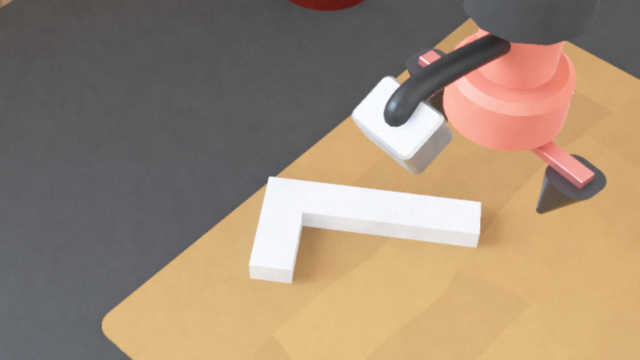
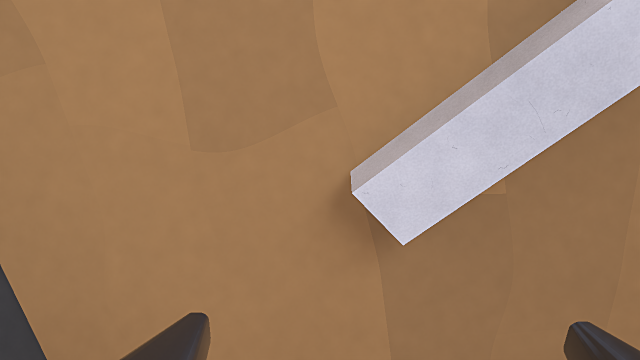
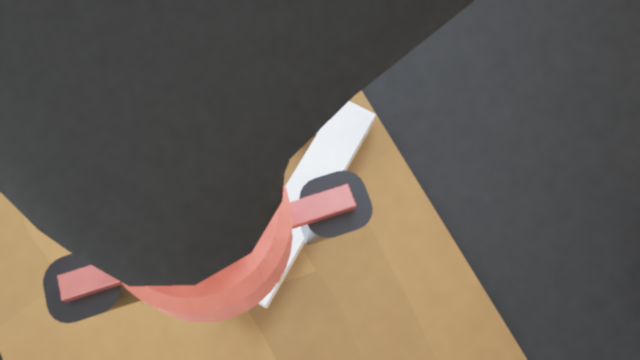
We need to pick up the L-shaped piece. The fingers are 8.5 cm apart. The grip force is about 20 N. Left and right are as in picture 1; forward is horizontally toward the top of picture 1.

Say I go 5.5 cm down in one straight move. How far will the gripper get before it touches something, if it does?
All the way
